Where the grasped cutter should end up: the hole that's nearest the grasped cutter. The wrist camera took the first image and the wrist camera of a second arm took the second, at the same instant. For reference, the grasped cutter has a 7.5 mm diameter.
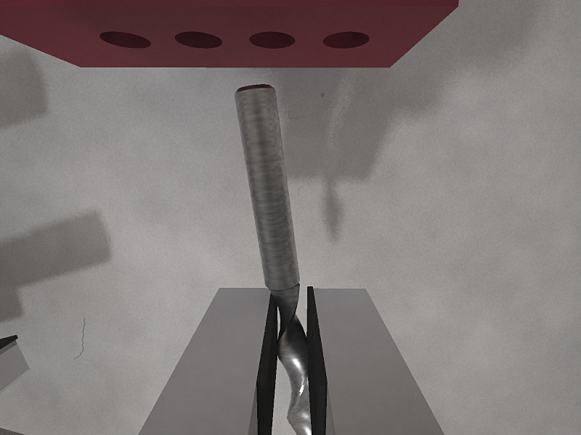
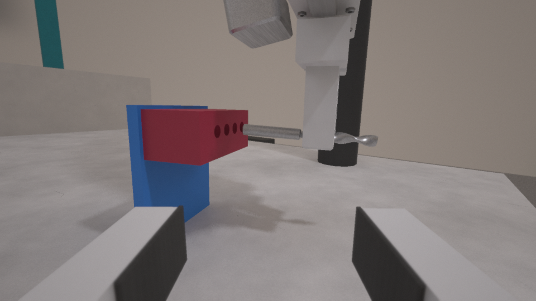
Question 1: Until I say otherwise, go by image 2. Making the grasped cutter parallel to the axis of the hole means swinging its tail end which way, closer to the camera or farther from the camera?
closer
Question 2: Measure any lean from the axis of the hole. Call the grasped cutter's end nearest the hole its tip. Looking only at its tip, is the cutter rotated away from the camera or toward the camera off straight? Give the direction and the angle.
Toward the camera, 8°
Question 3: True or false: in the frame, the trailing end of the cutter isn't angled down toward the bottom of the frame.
False
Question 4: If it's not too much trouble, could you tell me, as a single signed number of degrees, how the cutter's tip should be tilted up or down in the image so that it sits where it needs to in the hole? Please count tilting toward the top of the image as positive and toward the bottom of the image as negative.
-2°
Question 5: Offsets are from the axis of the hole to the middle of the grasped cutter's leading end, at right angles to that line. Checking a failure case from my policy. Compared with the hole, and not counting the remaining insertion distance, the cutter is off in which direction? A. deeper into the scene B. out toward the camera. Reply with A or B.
B
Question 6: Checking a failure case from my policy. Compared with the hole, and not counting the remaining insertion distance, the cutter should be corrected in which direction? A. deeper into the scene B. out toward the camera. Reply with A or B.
A
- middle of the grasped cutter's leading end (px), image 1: [254, 87]
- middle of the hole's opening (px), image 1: [272, 40]
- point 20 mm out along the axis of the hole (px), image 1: [273, 156]
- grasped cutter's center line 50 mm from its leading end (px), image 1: [289, 327]
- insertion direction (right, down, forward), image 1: [0.00, -0.98, -0.20]
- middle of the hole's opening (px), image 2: [234, 128]
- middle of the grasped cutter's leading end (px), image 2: [243, 129]
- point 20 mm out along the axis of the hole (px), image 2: [261, 129]
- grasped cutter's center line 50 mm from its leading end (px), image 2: [316, 135]
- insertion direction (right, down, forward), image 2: [-0.96, -0.07, 0.28]
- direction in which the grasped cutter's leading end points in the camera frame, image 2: [-0.98, -0.10, 0.14]
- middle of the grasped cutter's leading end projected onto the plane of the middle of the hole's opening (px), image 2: [232, 128]
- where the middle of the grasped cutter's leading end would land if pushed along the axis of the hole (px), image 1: [253, 40]
